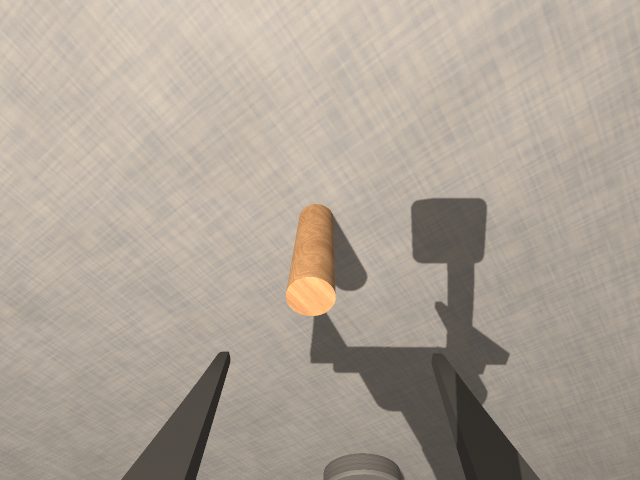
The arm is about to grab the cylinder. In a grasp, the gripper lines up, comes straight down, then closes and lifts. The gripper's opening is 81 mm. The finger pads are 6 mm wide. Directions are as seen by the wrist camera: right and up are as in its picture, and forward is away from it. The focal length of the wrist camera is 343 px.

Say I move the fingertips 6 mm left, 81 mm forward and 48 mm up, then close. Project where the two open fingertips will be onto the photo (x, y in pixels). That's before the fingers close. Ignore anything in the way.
[253, 237] and [381, 237]

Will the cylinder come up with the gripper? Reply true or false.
true

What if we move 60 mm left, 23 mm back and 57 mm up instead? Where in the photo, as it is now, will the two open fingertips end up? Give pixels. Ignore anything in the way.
[35, 209] and [273, 209]

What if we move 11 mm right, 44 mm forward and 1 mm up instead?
[271, 325] and [425, 326]

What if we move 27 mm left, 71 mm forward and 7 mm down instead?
[215, 327] and [348, 328]

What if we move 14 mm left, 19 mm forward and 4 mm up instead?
[209, 332] and [386, 334]

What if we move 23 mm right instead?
[287, 355] and [490, 357]

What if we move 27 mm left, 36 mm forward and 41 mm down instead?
[195, 411] and [355, 414]

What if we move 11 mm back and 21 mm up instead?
[221, 308] and [442, 310]

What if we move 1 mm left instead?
[228, 355] and [430, 357]
